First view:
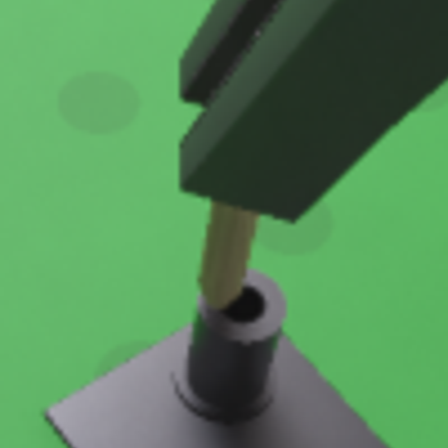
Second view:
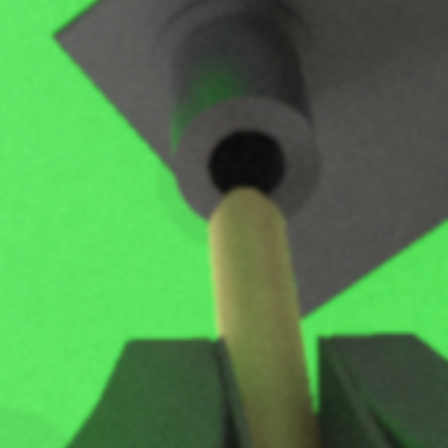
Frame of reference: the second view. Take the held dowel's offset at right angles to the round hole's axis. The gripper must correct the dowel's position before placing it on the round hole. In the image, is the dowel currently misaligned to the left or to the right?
To the left

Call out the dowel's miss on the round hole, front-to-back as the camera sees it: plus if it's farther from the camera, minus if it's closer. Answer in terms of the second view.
+4.3 mm

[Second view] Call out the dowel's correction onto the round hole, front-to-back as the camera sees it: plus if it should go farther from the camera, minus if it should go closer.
-4.3 mm
